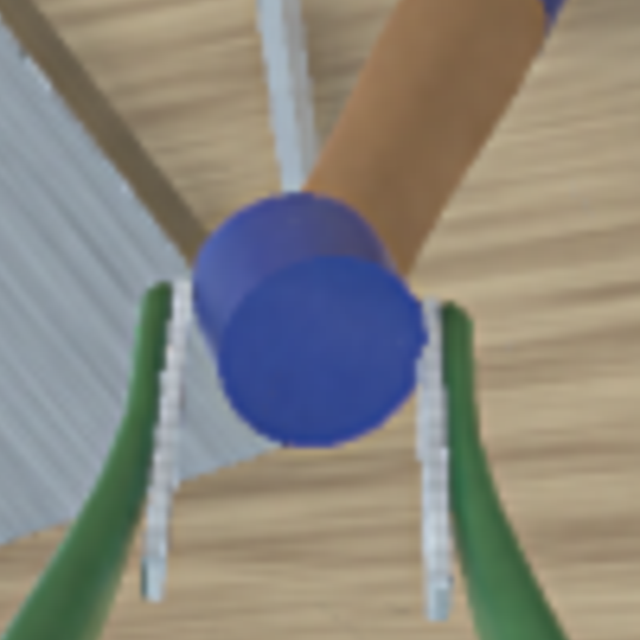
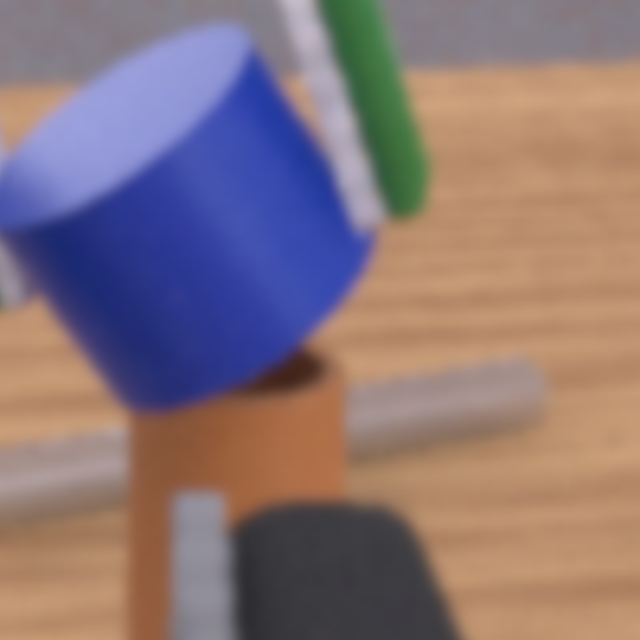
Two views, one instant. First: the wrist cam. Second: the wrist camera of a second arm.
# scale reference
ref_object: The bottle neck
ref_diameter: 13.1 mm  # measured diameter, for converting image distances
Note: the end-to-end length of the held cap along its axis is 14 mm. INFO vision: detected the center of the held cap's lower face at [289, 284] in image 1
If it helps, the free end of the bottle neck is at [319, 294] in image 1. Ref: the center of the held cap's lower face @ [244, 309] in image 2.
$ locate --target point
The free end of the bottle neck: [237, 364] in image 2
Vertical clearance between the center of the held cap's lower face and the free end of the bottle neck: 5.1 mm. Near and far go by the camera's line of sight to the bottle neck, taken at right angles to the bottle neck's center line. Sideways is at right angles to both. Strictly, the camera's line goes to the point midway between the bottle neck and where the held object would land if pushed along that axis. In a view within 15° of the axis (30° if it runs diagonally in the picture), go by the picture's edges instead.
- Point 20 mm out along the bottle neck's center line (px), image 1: [242, 432]
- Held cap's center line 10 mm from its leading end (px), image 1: [314, 334]
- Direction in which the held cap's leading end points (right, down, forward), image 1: [-0.17, -0.34, 0.92]
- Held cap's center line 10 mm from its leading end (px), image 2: [148, 175]
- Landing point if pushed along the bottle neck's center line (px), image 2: [242, 393]
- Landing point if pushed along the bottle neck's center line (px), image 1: [308, 251]
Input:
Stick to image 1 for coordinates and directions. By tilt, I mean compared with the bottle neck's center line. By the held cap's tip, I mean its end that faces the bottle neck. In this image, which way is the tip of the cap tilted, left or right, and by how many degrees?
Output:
Left, 24 degrees
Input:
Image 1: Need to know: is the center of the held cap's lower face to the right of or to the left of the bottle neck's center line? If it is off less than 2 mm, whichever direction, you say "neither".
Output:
Left
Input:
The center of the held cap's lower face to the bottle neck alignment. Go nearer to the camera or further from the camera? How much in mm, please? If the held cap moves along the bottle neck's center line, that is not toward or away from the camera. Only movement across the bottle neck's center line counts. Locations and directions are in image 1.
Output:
Further, 3.9 mm
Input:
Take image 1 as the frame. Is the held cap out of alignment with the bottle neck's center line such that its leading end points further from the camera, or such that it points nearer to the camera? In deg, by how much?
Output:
Further, 26°
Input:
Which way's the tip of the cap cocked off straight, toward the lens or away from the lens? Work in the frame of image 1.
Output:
Away
